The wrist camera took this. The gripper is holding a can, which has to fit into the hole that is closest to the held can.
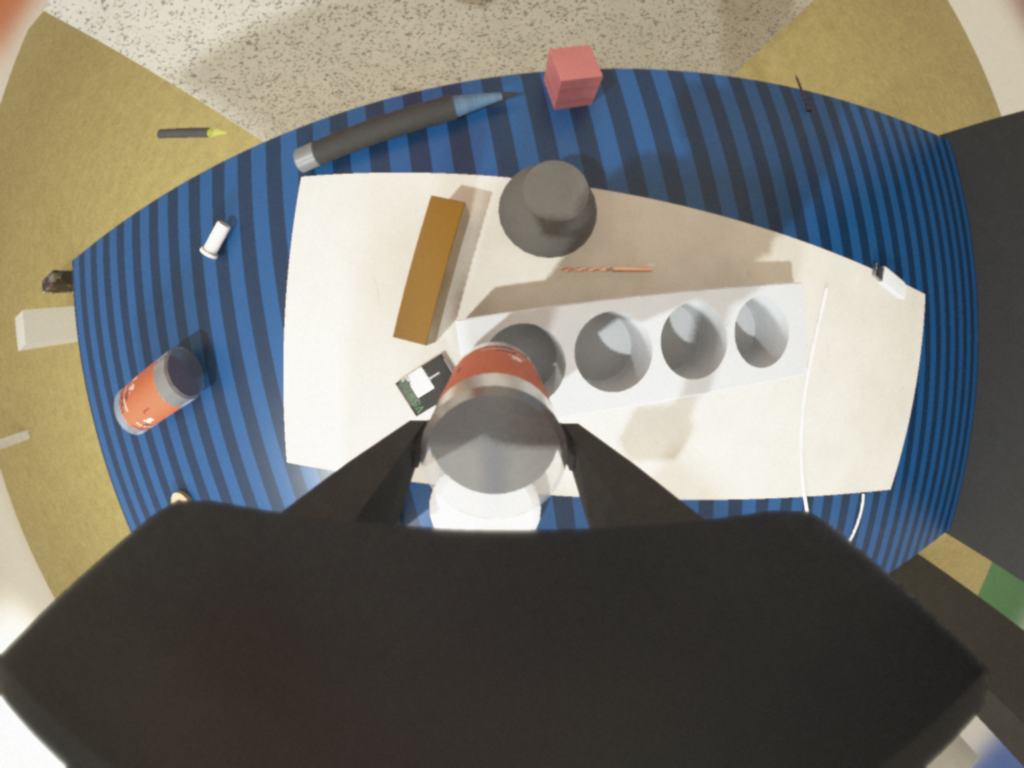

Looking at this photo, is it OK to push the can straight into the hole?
No. Swing the can's back end 4° up in the image, pivoting on its leading end. Move the can 14.4 mm right and 7.6 mm up in the image. Then slide it straight in.
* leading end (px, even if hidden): [495, 383]
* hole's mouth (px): [524, 365]
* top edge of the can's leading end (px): [494, 345]
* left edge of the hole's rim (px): [482, 365]
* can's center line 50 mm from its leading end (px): [494, 416]
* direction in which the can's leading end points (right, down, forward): [-0.04, -0.24, 0.97]
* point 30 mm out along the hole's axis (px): [527, 373]
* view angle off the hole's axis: 8°
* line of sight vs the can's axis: 14°
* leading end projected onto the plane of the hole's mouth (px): [495, 380]
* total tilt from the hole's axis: 4°
